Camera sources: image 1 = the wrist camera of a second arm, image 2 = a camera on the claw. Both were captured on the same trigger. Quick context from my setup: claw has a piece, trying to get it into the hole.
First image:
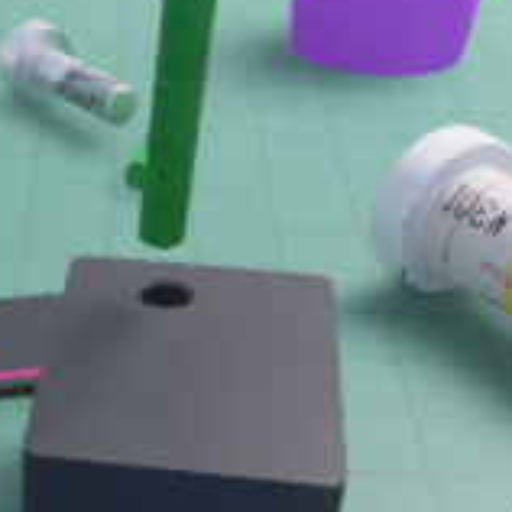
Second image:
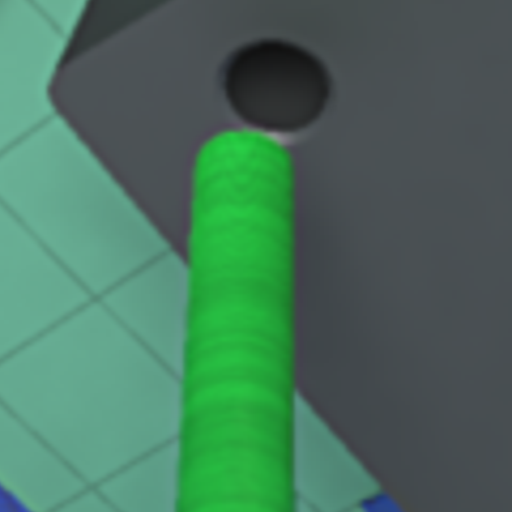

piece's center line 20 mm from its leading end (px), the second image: (239, 328)
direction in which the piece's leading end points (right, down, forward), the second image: [-0.06, -0.49, 0.87]
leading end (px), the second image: (244, 170)
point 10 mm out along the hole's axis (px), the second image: (260, 149)
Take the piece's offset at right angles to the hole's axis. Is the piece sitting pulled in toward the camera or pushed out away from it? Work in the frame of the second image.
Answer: Pushed out away from the camera, 1 mm.
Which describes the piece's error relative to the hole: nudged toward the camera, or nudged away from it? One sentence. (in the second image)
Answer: It's nudged away from the camera.
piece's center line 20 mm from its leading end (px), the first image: (173, 135)
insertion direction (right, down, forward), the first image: [0.00, 0.81, 0.59]
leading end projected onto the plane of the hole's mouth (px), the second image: (262, 103)
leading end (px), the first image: (161, 234)
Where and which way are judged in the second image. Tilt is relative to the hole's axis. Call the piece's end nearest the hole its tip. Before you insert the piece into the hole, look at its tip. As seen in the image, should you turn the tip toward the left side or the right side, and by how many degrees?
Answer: The right side, 7.9 degrees
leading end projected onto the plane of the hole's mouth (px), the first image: (156, 293)
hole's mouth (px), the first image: (165, 293)
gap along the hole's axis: 0.012 m
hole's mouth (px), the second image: (275, 93)
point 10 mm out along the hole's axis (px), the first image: (169, 243)
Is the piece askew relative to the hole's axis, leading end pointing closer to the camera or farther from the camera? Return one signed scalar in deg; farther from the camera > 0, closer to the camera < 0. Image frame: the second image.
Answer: -4.6
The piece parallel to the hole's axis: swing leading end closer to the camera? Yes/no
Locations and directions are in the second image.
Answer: no
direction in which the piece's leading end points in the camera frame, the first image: [-0.01, 0.70, 0.71]
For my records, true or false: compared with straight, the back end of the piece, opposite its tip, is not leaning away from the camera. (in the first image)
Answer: True
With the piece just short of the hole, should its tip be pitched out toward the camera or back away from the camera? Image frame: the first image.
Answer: Out toward the camera
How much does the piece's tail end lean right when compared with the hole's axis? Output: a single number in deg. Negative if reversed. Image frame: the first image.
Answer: 1.5
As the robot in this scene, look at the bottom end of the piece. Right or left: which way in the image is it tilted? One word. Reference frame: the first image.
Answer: left
